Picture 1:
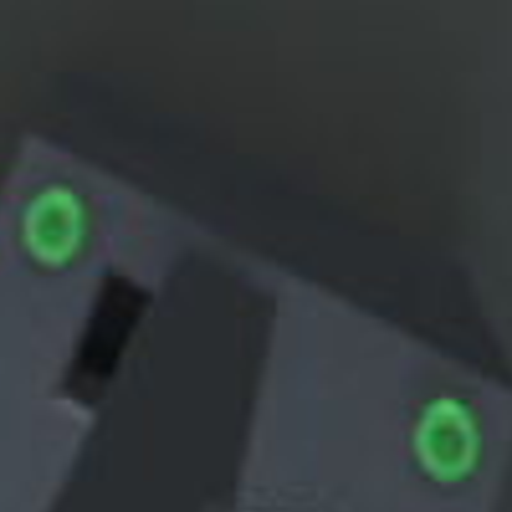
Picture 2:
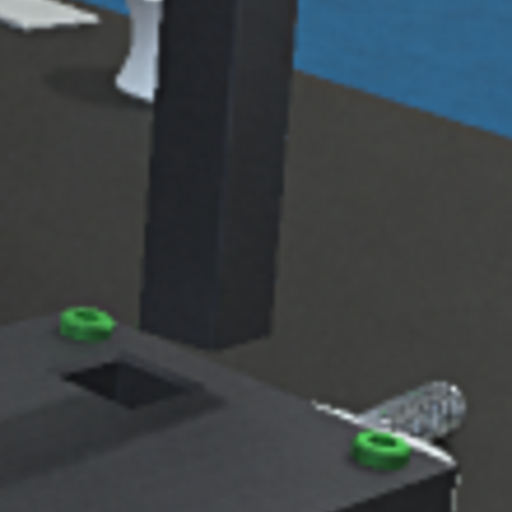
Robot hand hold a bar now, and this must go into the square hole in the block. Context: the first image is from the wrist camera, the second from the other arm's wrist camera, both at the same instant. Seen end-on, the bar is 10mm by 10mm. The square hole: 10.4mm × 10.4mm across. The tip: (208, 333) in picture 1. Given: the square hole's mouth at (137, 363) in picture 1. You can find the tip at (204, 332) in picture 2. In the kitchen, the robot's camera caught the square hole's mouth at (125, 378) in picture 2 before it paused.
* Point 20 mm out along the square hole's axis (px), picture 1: (125, 443)
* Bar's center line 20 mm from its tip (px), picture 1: (185, 400)
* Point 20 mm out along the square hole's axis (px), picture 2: (152, 190)
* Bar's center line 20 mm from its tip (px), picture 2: (219, 138)
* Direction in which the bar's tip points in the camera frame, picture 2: [-0.05, 0.97, 0.25]
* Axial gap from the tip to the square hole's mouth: 0.0054 m
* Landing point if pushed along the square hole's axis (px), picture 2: (197, 381)
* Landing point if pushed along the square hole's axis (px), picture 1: (209, 315)

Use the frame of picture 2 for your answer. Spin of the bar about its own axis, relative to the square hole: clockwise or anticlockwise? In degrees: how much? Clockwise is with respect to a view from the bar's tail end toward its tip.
1.3° anticlockwise

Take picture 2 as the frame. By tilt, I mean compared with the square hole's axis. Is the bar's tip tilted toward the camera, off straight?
Yes.

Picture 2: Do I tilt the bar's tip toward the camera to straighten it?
No.

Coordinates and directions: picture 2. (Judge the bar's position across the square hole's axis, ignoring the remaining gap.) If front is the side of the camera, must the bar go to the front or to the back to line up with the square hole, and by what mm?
To the front, 2.0 mm.

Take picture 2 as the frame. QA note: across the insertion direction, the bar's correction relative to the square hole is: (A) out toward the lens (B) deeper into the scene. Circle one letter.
A

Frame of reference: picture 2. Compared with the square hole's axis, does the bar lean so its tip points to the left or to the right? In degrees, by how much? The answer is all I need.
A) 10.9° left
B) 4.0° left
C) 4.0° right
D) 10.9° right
C

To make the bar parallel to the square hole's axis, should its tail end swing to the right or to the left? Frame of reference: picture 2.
Right
